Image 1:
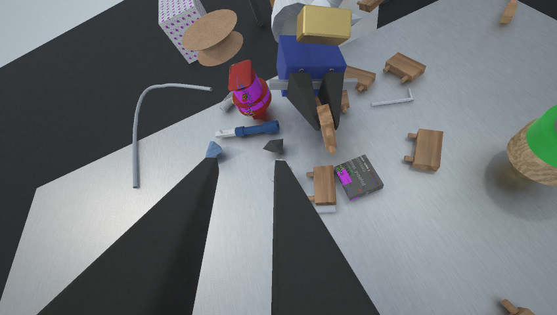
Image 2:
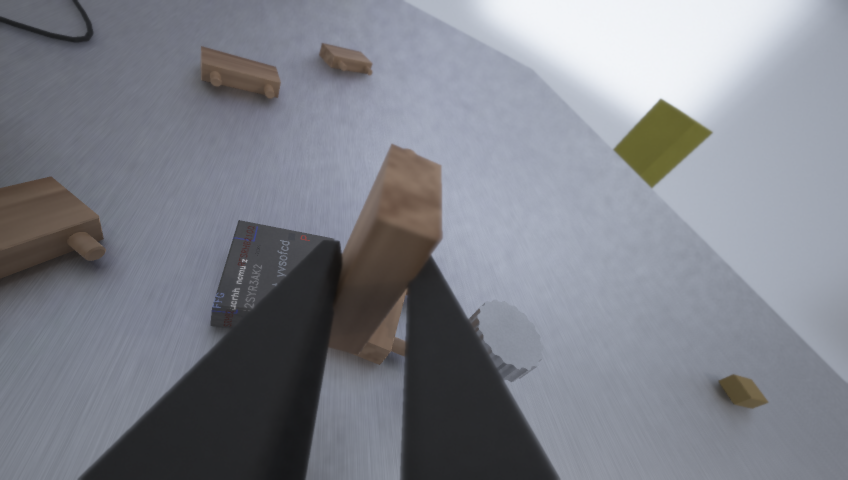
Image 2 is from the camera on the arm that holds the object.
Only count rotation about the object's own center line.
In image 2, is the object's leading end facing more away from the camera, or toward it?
Away

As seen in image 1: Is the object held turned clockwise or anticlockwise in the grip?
Anticlockwise

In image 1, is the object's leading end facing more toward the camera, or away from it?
Toward
